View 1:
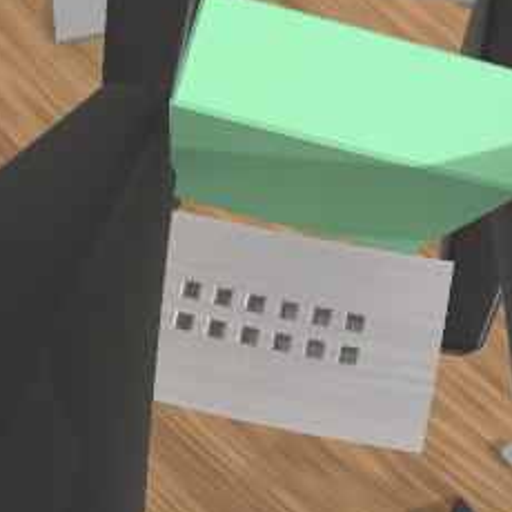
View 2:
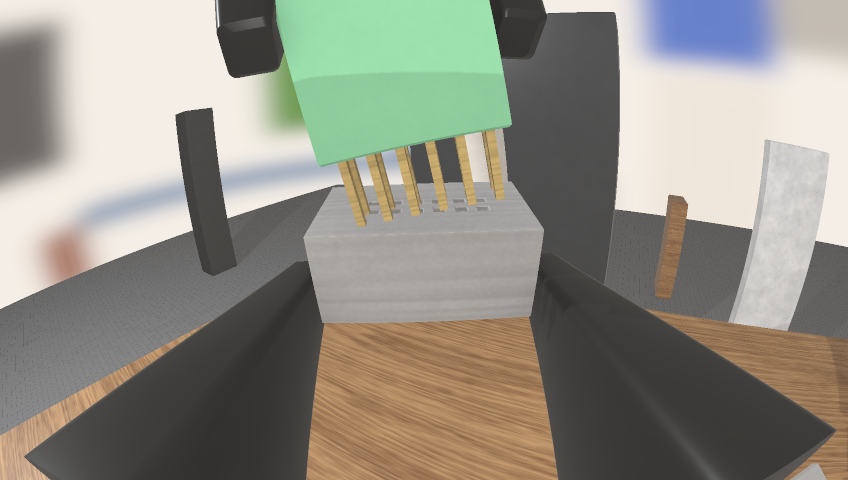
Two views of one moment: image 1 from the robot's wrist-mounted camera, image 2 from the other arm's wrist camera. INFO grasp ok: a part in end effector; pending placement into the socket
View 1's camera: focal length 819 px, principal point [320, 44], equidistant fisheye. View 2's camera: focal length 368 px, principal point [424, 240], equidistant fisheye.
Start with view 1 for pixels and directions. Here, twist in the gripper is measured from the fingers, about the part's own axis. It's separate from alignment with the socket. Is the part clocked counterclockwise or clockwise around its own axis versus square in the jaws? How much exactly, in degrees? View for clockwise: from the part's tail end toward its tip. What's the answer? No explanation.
Clockwise, 13.3°

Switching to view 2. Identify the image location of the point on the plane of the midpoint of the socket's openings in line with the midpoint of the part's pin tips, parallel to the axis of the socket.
[430, 239]

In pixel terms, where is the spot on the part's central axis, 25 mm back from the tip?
[382, 7]

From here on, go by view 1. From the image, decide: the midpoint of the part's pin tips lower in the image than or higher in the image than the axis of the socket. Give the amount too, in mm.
Higher, 11.6 mm

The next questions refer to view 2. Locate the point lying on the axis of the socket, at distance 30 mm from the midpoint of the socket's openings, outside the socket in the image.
[422, 13]

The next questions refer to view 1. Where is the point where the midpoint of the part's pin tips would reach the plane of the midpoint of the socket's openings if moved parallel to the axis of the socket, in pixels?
[290, 215]

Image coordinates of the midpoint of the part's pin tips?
[287, 205]

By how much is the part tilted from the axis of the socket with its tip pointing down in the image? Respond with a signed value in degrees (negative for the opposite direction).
-2.0

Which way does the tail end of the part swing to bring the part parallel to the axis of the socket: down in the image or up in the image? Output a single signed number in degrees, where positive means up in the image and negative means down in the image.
2.0

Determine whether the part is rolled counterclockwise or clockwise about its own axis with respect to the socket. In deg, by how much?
Clockwise, 1.2°

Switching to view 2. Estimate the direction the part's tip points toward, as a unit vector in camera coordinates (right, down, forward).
[0.21, 0.86, 0.46]

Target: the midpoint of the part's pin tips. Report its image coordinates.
[430, 205]

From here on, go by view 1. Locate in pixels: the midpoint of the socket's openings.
[268, 322]

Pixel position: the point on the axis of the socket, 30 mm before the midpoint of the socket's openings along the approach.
[234, 283]

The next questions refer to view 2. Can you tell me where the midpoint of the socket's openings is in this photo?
[428, 205]

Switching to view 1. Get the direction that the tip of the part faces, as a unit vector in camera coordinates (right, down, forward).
[-0.17, 0.38, 0.91]

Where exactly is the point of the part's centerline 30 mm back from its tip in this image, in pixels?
[345, 118]

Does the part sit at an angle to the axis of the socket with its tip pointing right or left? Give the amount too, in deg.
Left, 10.5°

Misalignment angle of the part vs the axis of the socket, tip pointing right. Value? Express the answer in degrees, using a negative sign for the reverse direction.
-10.5

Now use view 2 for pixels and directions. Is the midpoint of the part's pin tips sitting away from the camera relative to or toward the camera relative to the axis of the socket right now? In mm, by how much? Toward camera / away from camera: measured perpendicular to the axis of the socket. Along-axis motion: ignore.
Toward, 11.8 mm

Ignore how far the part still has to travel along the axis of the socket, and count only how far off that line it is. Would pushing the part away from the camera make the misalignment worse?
No
